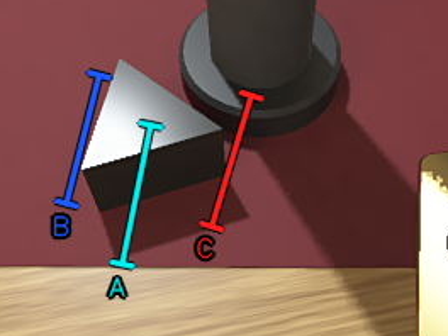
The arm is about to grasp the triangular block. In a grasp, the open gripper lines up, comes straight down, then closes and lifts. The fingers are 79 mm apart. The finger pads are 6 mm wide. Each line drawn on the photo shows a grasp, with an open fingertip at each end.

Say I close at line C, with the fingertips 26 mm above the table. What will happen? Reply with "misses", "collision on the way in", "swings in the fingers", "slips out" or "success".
misses
